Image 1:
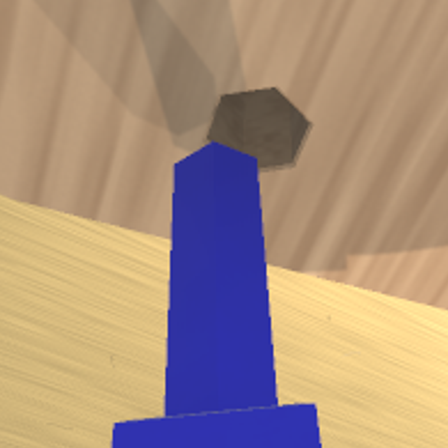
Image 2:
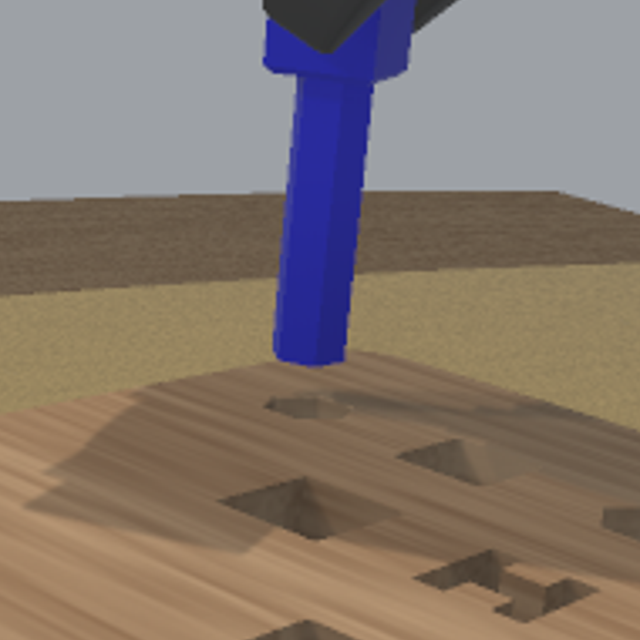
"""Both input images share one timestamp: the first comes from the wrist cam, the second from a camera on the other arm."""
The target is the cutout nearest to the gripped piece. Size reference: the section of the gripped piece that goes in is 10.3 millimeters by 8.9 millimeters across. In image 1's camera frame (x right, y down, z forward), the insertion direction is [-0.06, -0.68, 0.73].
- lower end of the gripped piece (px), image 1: [218, 180]
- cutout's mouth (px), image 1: [257, 132]
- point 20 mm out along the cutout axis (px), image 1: [255, 248]
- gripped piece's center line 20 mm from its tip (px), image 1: [221, 305]
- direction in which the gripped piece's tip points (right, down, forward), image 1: [-0.12, -0.66, 0.74]
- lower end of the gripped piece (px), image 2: [307, 355]
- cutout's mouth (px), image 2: [308, 406]
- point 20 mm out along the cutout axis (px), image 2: [323, 258]
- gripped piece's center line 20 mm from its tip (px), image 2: [322, 209]
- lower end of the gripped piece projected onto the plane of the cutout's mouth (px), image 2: [304, 396]
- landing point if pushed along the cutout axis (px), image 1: [220, 150]
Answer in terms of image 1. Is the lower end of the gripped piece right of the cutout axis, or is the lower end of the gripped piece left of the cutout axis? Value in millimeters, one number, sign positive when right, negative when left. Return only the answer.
-4.1
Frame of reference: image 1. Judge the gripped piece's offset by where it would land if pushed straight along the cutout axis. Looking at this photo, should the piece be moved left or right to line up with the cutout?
It should be moved right.
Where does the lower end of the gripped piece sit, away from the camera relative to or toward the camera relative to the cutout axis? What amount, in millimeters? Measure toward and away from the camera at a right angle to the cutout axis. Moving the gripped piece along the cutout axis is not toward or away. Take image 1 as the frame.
2.8 mm away
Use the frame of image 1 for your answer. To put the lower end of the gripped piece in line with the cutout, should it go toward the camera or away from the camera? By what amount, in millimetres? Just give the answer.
2.8 mm toward
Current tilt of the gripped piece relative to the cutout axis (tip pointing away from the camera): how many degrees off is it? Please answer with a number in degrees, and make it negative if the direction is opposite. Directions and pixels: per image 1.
2
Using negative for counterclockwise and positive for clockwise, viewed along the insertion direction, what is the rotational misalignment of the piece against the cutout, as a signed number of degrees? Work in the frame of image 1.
-22°
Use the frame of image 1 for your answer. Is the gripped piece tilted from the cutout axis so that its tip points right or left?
left
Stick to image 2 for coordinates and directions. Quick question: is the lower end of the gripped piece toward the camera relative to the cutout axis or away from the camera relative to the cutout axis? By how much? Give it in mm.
4.9 mm away
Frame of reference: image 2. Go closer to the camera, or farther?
Closer.
